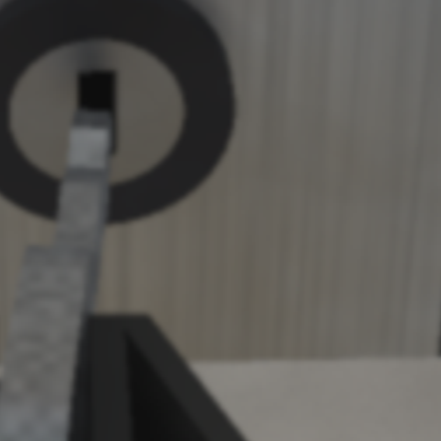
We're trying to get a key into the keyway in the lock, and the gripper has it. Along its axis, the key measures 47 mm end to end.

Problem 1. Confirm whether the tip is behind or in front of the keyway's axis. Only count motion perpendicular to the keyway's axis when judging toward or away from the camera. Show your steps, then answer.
Tip at (94, 133), keyway at (96, 113)
Gap along the axis ≈ 3.3 mm
Pushed straight in, it lands at (92, 106)
Its miss has a component of 7.4 px toward the viewer
Scale that way ≈ 10.75 px/mm
Offset = 7.4 / 10.75 = 0.7 mm
=> In front
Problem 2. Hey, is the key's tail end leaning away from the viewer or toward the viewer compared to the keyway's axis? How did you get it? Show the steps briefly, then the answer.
If it were straight, the key would be seen about 37° from end-on
It's seen about 30° from end-on
Its tail end leans 37 - 30 = 7° toward the viewer, so its tip points away from the viewer
=> Toward
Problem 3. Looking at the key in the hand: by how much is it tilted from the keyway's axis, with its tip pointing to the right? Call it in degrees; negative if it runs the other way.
+6
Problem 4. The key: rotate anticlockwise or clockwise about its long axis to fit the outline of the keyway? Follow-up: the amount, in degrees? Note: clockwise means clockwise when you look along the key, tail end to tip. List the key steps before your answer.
Across its tip, its midline runs from (77, 132) to (111, 134)
Matched to the keyway, that would run from (77, 132) to (111, 133)
So it's rolled about 1° clockwise
=> 1 degree anticlockwise
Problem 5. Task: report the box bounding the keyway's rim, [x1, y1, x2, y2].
[76, 70, 116, 156]
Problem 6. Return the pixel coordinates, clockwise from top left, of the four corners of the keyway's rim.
(76, 70), (116, 70), (116, 155), (76, 156)
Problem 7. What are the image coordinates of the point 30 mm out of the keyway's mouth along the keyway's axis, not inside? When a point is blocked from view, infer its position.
(112, 415)
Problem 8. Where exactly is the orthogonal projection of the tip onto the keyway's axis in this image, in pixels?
(98, 140)
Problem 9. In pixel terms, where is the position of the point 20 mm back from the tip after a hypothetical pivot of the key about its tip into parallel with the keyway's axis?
(103, 326)
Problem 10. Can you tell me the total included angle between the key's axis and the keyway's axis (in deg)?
9
